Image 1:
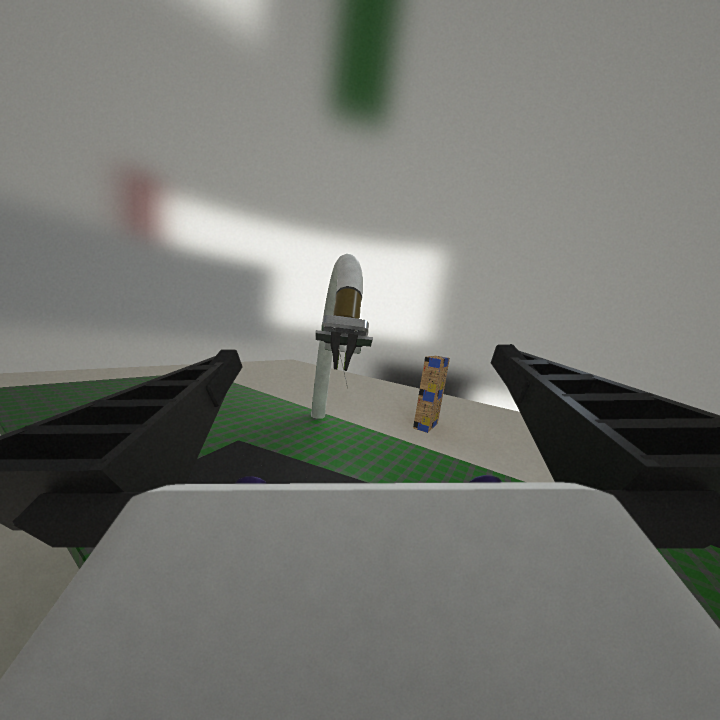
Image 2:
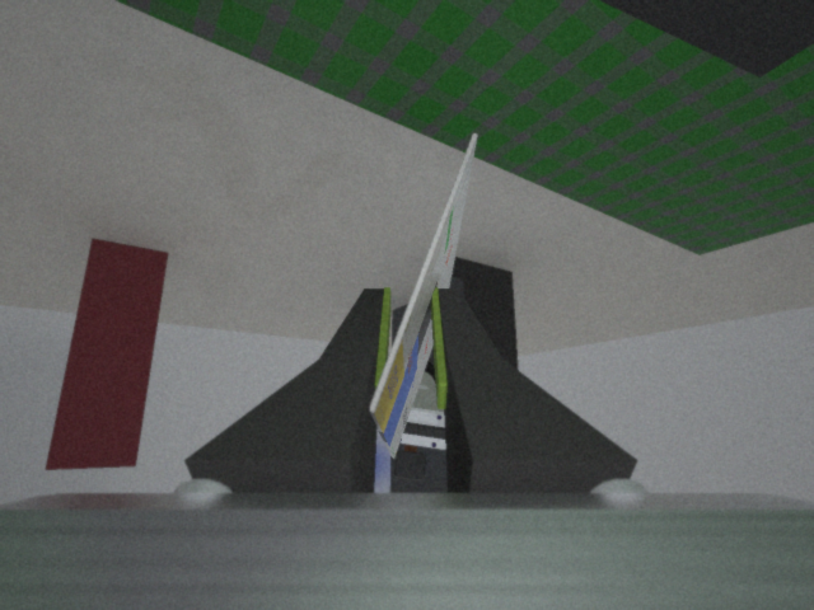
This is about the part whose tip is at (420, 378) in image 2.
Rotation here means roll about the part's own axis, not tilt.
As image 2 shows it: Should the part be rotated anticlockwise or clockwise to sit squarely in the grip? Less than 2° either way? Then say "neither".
Anticlockwise
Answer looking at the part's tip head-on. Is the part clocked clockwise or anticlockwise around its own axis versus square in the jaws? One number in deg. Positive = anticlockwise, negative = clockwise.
19
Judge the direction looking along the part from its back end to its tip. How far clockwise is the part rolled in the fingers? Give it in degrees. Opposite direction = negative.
19
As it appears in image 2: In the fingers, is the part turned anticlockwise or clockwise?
Clockwise
